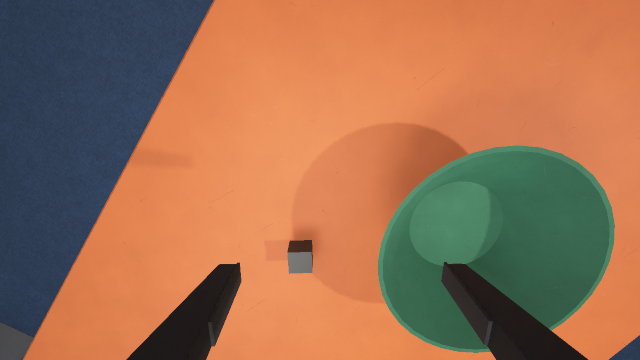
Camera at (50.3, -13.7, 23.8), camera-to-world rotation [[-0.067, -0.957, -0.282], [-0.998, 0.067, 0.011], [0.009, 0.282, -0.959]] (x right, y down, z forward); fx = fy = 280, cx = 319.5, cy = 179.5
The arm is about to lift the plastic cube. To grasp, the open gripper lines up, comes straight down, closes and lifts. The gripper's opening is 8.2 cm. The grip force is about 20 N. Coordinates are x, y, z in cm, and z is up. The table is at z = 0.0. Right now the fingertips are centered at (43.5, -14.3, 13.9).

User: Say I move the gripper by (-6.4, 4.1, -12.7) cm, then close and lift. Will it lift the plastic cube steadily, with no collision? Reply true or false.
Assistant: true

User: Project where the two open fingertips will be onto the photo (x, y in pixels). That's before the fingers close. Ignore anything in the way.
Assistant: (242, 252) and (332, 251)

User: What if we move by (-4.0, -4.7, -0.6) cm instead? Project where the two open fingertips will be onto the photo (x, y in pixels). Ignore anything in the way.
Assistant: (358, 331) and (533, 330)

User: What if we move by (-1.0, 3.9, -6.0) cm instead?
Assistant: (206, 232) and (338, 232)

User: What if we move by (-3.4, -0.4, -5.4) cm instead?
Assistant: (278, 267) and (409, 266)
